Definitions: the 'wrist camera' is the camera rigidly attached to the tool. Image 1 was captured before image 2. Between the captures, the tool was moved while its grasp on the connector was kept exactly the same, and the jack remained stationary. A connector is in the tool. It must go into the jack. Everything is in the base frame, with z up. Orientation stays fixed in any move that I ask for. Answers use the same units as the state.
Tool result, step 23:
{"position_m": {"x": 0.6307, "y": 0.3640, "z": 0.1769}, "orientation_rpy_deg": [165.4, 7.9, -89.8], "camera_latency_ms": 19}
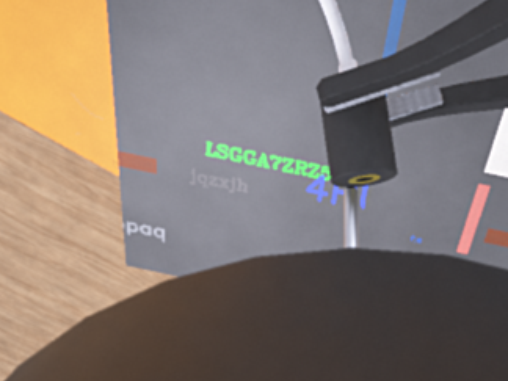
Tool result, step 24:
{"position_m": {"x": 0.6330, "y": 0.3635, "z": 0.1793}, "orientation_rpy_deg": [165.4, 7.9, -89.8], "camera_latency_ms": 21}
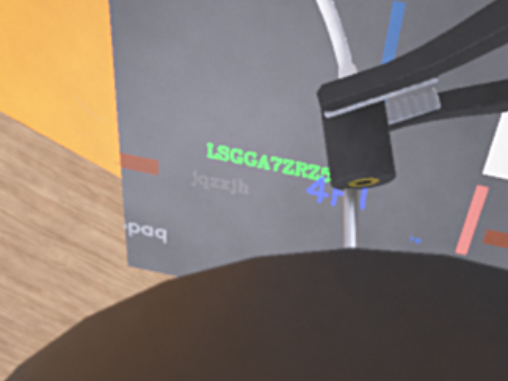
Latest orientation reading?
[165.4, 7.9, -89.8]
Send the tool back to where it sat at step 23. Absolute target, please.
{"x": 0.6307, "y": 0.3640, "z": 0.1769}
